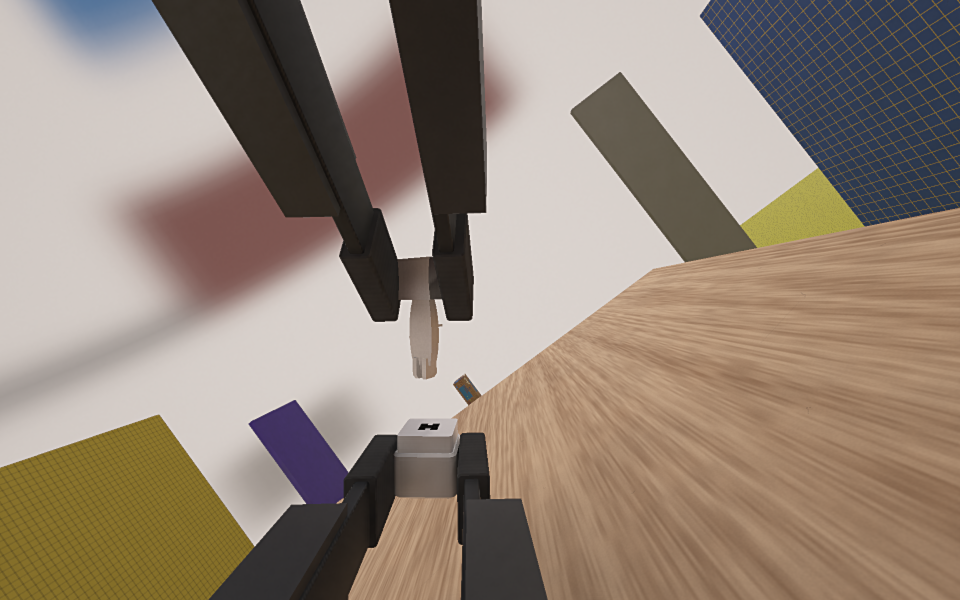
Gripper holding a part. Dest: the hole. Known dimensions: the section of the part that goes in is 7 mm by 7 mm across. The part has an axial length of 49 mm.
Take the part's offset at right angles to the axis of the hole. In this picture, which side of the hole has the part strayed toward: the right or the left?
It has strayed toward the left.
